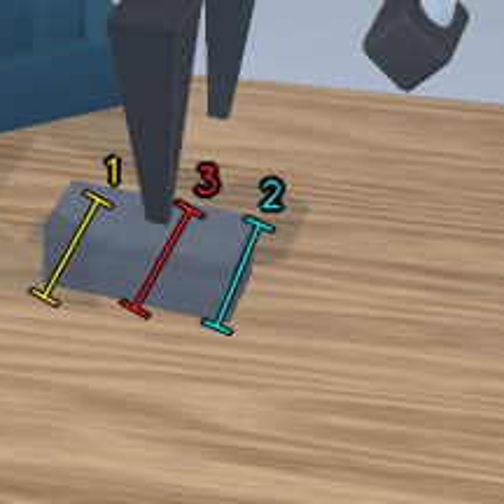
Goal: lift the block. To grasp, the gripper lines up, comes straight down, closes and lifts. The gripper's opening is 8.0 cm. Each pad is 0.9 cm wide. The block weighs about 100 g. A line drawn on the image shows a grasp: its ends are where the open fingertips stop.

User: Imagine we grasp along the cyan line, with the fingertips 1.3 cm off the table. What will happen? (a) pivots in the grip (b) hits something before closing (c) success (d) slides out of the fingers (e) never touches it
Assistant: c
